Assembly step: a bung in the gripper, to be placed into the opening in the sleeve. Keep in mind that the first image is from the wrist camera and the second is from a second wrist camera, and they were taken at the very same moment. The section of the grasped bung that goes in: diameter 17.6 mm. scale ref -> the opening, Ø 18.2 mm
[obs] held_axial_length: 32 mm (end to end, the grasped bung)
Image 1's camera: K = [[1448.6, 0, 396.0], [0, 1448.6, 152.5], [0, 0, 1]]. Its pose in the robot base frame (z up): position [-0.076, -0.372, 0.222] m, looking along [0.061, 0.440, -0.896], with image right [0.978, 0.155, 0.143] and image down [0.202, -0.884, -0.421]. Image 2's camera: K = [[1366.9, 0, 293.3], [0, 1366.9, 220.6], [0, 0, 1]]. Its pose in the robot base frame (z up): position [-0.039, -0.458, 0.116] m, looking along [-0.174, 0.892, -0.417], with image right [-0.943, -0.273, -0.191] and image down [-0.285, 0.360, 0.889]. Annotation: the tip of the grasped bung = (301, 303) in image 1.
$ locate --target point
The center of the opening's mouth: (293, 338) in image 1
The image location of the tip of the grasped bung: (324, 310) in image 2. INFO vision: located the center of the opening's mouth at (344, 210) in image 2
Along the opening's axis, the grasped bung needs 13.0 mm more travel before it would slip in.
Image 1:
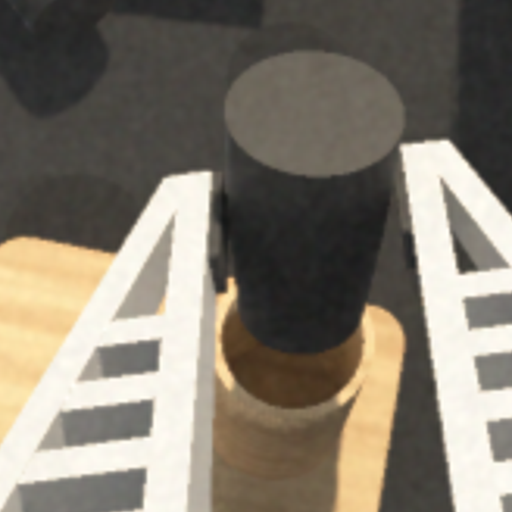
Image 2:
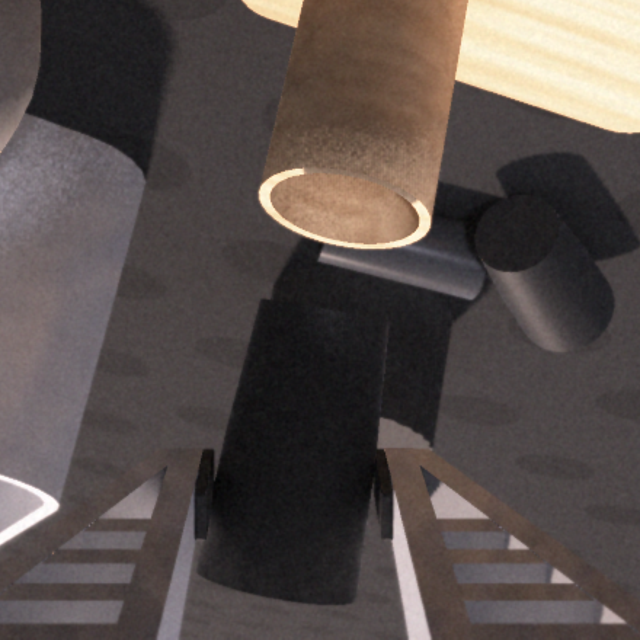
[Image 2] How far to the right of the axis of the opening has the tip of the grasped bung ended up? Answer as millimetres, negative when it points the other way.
0.0

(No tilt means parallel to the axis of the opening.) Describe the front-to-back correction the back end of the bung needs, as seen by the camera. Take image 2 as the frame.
Leaning toward the camera
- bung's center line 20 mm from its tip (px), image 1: (309, 187)
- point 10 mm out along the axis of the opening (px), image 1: (299, 313)
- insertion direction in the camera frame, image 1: [-0.14, 0.42, 0.90]
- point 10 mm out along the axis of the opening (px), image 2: (329, 286)
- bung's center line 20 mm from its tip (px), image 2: (293, 482)
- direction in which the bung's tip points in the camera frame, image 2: [0.18, -0.98, 0.09]
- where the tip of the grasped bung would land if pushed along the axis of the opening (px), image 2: (344, 211)
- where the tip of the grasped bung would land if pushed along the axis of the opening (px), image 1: (292, 337)

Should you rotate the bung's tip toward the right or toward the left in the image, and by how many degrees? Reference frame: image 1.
Toward the left, 6°

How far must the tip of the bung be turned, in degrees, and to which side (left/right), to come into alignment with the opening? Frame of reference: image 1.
6 degrees, left
